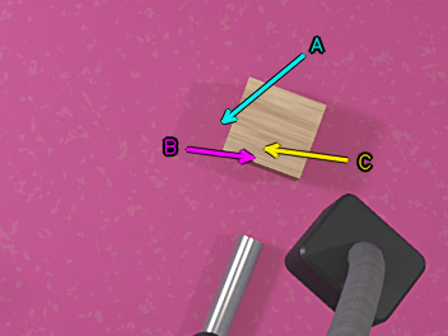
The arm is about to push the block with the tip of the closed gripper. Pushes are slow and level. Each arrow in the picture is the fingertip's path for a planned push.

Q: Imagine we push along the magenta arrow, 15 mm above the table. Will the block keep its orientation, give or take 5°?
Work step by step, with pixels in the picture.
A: The push goes from (188, 149) to (251, 157).
In the picture, it goes mostly right.
The center of mass is at (272, 130).
The push's line passes below the center of mass.
Pushing right, below the center of mass, turns it counterclockwise.
Answer: No
